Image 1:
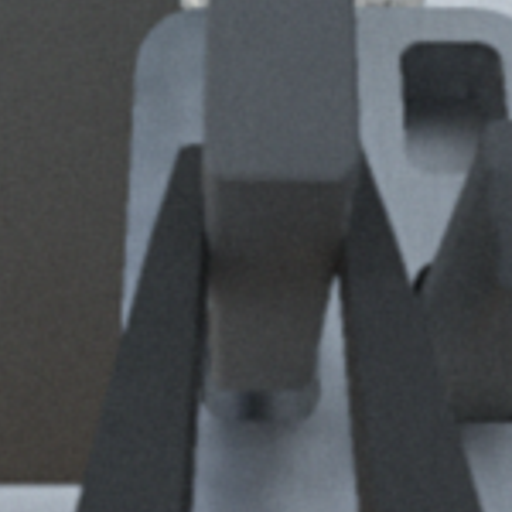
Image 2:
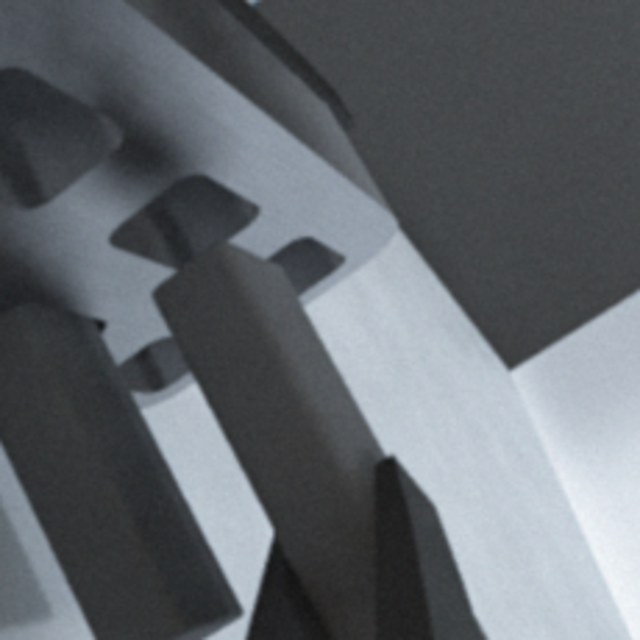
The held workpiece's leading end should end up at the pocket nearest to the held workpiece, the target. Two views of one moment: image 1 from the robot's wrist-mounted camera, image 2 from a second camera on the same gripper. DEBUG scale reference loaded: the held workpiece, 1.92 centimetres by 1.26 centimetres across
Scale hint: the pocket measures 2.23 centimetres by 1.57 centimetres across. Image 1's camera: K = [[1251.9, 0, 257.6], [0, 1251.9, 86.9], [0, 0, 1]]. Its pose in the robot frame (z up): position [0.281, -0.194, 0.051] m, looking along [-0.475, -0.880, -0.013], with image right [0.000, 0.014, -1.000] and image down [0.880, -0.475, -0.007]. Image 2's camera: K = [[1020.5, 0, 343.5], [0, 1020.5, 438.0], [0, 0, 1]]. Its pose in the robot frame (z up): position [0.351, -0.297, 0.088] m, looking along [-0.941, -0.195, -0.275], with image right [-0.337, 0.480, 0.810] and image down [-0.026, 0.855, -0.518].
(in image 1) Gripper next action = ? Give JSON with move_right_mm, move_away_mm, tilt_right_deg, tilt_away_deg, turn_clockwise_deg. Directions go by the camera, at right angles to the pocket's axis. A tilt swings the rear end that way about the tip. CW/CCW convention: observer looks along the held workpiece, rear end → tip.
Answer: {"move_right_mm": 0.0, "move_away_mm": -0.2, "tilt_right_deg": 0, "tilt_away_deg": 0, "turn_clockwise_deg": 0}
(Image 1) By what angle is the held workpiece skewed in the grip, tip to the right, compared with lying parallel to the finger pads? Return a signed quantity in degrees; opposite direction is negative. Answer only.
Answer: -1
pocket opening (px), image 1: (260, 338)
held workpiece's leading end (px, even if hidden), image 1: (262, 317)
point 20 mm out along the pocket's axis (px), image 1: (263, 289)
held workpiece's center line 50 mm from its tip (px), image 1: (274, 154)
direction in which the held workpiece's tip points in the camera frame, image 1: [-0.02, 0.47, 0.88]
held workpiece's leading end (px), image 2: (217, 279)
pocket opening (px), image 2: (188, 225)
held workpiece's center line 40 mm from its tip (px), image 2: (361, 545)
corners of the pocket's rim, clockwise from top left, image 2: (97, 241), (193, 167), (268, 211), (183, 273)
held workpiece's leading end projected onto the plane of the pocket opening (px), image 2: (188, 226)
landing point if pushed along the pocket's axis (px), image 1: (261, 337)
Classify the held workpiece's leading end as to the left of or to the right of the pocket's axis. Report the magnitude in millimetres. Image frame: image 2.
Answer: 0.0 mm
